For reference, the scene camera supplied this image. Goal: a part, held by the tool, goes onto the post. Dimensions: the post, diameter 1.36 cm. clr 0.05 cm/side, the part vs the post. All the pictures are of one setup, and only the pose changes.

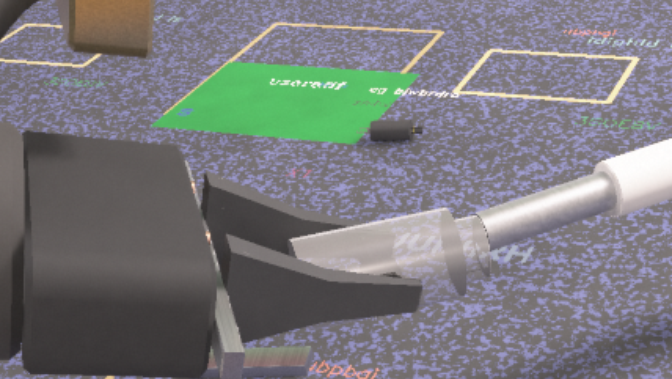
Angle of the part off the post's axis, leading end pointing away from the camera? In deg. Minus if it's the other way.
-5
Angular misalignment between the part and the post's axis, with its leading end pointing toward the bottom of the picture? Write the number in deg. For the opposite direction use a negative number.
+7
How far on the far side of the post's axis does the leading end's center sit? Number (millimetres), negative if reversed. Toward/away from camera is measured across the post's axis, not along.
-2.0
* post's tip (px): [479, 233]
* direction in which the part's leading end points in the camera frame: [0.95, -0.24, 0.20]

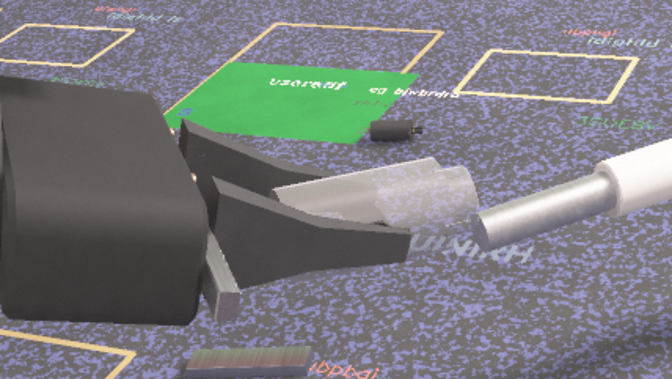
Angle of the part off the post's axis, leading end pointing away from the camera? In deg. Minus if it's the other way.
-1
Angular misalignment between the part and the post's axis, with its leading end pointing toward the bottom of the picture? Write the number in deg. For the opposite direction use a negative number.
+6
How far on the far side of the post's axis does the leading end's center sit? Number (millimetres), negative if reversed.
-7.4
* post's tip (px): [479, 233]
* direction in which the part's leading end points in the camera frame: [0.93, -0.25, 0.27]
